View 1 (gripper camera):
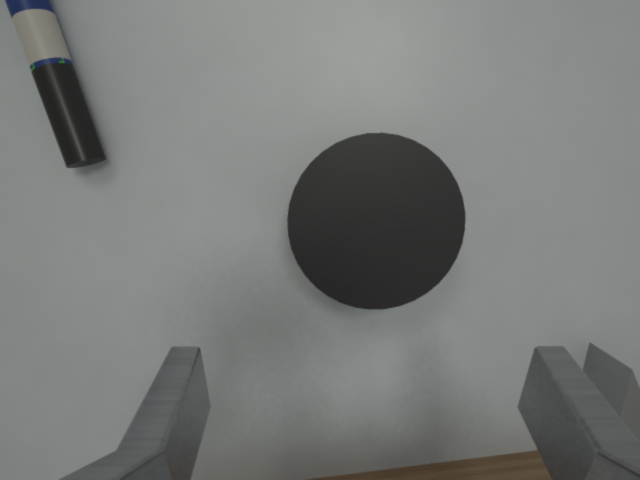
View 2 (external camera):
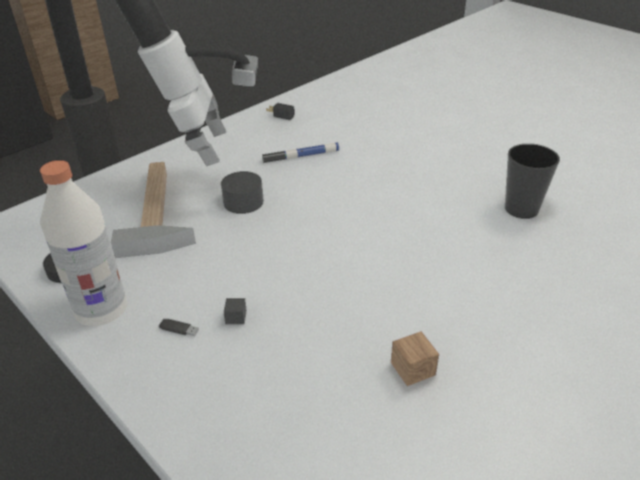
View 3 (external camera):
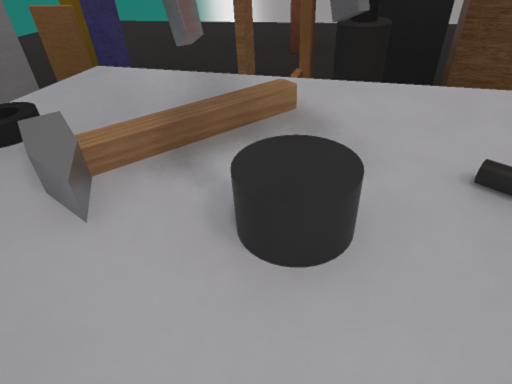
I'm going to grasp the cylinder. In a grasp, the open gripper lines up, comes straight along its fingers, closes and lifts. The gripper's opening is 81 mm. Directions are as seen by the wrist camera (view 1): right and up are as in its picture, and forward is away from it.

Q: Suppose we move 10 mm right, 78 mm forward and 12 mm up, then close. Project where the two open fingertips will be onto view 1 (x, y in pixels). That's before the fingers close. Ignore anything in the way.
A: (276, 294) and (465, 294)

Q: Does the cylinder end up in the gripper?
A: No.
